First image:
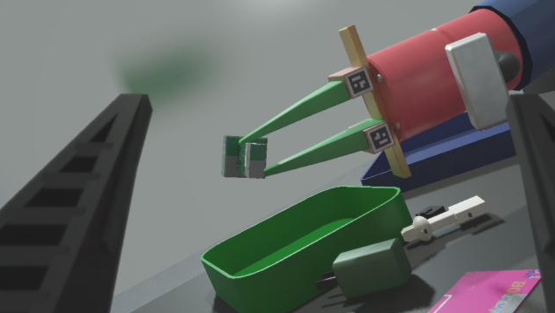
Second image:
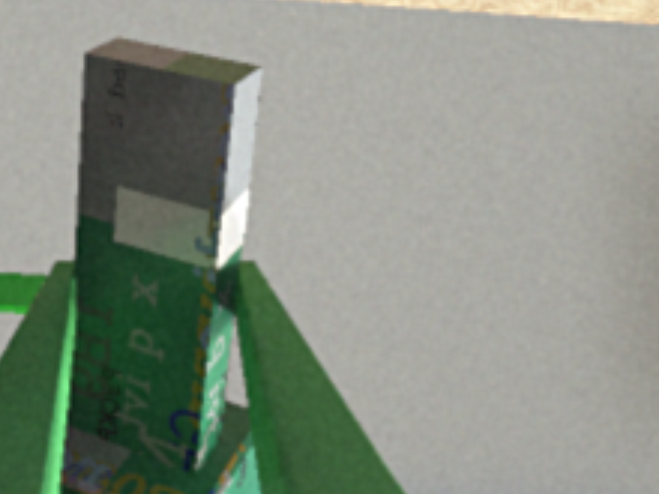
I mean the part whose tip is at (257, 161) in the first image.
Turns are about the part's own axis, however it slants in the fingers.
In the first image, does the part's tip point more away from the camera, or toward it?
Toward
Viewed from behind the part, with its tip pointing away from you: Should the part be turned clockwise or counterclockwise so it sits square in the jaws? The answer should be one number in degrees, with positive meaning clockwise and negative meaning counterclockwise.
27
